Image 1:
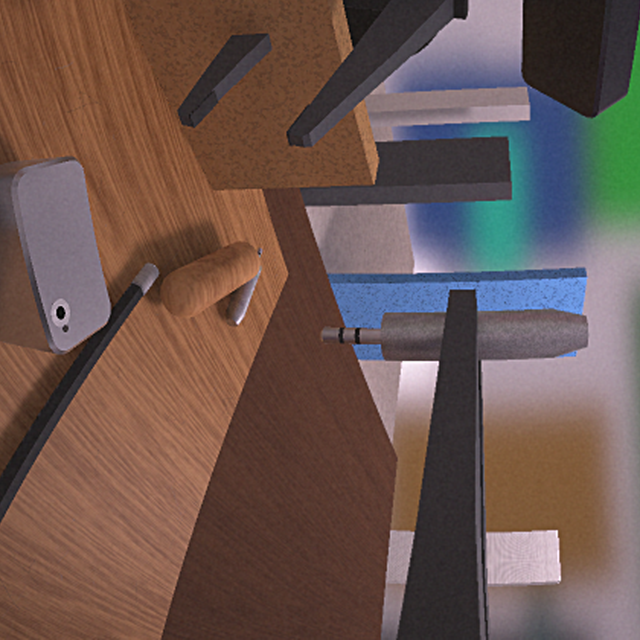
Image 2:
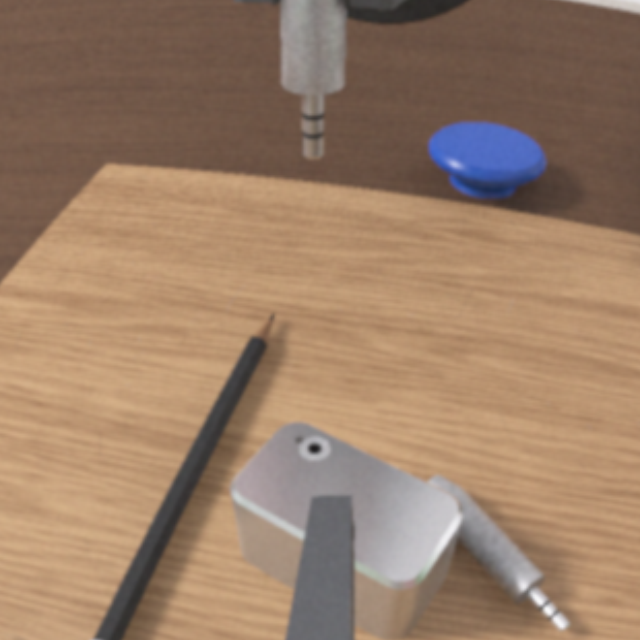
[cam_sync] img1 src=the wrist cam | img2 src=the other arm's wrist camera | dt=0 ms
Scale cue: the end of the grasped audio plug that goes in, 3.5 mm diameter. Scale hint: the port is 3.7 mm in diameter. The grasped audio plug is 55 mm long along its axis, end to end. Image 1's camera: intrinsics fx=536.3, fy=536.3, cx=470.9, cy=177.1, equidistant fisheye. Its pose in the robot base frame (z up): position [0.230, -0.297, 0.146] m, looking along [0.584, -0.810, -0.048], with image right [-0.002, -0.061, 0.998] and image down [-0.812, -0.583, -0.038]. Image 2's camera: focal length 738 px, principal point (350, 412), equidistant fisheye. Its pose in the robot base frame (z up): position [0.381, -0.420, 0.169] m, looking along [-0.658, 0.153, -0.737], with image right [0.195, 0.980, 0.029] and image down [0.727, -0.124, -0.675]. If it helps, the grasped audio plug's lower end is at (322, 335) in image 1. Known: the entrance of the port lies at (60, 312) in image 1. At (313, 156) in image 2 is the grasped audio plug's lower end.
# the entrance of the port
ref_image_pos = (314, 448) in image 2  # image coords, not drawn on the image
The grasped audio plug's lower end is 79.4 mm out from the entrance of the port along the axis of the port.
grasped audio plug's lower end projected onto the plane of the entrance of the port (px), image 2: (314, 448)
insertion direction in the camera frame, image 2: [-0.03, 0.68, 0.74]
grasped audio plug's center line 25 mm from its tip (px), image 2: (313, 21)
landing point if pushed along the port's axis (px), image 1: (60, 313)
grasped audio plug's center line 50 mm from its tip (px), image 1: (559, 332)
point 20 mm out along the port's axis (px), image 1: (111, 319)
